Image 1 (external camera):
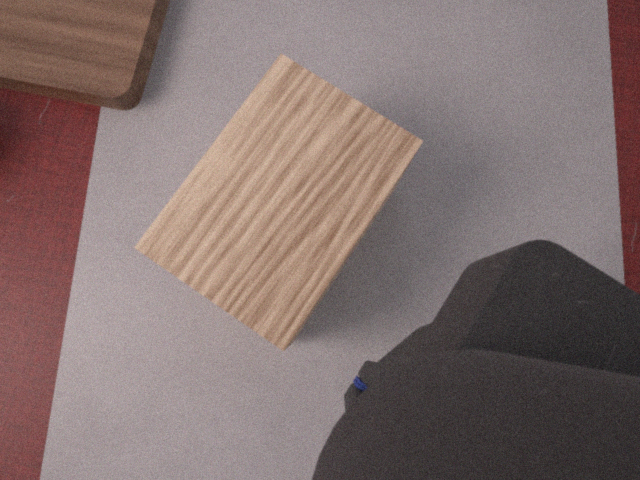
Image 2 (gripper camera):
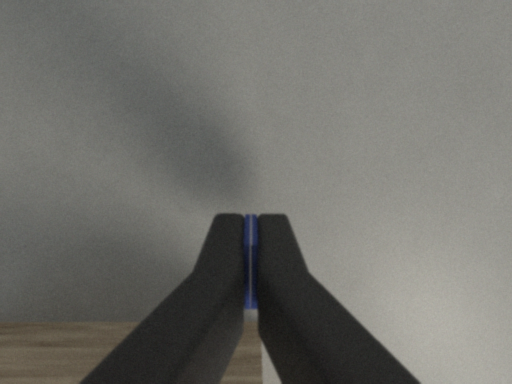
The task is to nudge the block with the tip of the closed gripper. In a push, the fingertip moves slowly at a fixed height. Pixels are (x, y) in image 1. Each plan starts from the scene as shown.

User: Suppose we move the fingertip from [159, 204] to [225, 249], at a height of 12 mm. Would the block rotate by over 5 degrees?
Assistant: Yes.

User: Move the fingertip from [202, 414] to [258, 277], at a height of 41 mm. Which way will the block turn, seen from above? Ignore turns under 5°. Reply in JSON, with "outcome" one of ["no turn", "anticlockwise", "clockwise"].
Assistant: {"outcome": "no turn"}

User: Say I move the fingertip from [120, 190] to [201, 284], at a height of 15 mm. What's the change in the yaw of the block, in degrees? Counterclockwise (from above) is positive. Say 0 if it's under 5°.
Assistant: 22

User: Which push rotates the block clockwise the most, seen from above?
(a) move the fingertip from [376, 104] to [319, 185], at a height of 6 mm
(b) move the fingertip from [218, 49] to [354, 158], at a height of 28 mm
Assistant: (b)

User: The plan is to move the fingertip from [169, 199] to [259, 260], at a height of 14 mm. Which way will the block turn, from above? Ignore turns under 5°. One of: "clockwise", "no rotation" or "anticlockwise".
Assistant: anticlockwise
